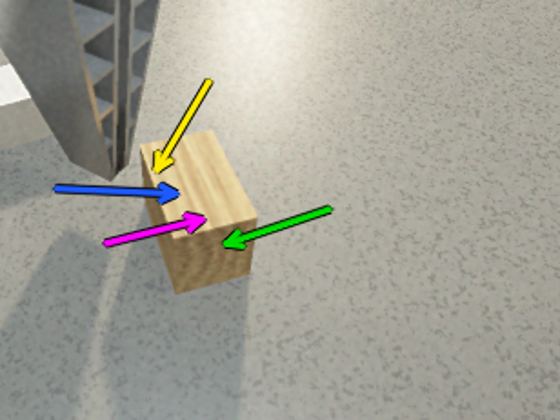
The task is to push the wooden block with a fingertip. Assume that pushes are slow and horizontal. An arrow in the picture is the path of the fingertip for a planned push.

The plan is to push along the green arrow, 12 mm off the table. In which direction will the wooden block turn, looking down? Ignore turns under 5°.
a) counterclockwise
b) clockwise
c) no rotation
b
